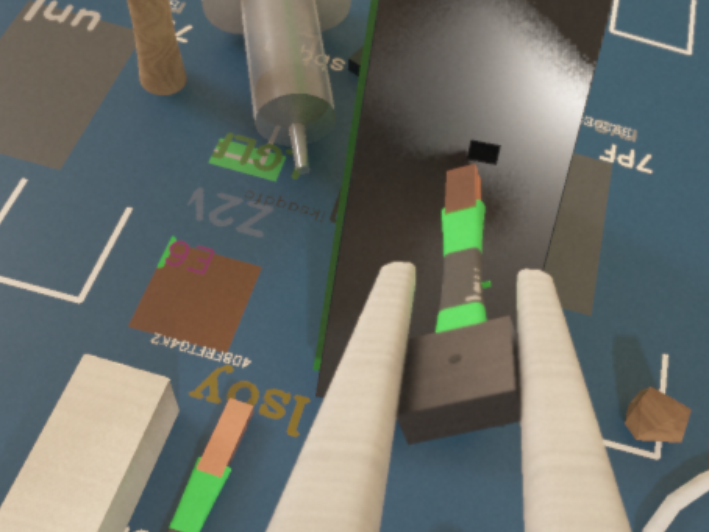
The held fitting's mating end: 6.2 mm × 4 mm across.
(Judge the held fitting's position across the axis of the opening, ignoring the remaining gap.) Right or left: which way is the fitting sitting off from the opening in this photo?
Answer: left
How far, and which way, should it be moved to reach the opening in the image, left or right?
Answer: 4.5 mm right
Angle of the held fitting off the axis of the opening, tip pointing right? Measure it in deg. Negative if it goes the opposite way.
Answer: 2
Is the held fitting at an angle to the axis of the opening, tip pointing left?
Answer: no
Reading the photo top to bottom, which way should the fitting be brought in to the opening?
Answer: Toward the top
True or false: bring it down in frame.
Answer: False
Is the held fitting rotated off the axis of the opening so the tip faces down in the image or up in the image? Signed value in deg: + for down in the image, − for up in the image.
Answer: -10
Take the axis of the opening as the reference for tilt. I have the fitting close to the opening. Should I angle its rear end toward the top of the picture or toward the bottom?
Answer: Top
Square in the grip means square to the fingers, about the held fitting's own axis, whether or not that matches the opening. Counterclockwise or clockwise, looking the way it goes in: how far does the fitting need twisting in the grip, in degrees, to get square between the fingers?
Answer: clockwise, 19 degrees
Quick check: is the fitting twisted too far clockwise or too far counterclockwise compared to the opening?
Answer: counterclockwise
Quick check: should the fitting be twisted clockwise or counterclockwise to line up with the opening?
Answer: clockwise
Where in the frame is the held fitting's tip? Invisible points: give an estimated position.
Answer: [463, 175]
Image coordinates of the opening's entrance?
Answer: [483, 152]
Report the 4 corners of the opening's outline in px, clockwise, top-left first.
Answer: [470, 139], [501, 145], [496, 165], [466, 159]
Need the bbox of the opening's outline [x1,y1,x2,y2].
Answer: [466, 139, 501, 165]
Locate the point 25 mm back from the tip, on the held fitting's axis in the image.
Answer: [462, 234]
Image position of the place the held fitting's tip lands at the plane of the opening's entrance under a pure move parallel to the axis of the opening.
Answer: [462, 166]
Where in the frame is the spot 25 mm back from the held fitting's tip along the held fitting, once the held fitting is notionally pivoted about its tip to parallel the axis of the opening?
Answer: [467, 211]
